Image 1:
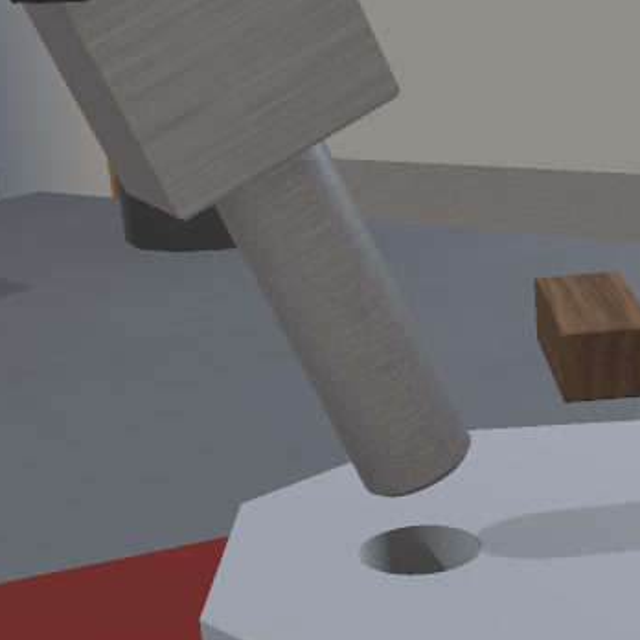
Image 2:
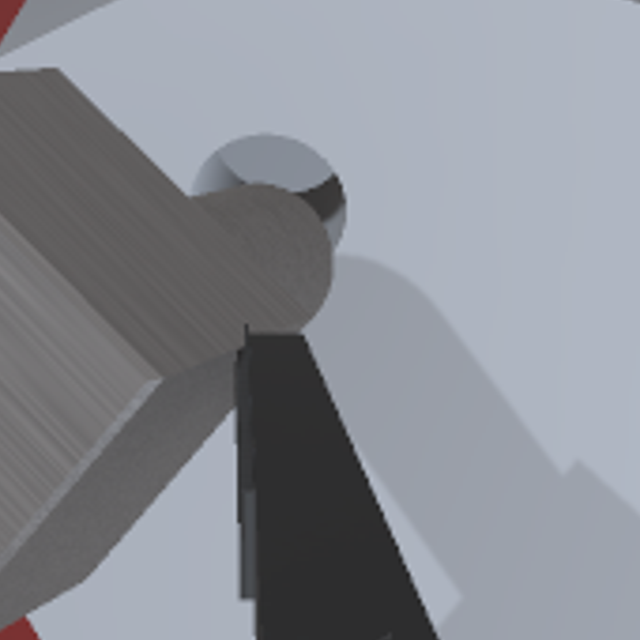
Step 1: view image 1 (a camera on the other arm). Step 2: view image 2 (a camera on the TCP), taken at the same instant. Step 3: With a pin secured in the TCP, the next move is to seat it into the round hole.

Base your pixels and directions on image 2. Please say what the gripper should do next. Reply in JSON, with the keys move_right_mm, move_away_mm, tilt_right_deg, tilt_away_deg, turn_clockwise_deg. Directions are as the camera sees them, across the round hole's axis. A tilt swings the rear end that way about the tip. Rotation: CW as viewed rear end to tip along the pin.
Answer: {"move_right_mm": -0.4, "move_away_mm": -0.7, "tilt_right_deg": 18, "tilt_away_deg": 12, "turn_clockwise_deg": 0}
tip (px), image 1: (420, 466)
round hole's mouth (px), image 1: (419, 549)
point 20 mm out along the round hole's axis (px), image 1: (406, 380)
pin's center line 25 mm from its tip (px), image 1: (321, 274)
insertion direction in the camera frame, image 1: [0.10, 0.95, 0.31]
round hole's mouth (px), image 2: (267, 209)
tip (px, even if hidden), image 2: (263, 259)
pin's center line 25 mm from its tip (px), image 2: (153, 295)
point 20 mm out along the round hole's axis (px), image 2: (250, 298)
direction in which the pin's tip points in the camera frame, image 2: [0.35, 0.04, 0.94]
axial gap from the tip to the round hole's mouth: 9.9 mm
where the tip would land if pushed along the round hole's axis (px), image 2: (270, 217)
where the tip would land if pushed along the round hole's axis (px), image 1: (426, 549)
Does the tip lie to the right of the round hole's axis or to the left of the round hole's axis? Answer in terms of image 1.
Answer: right
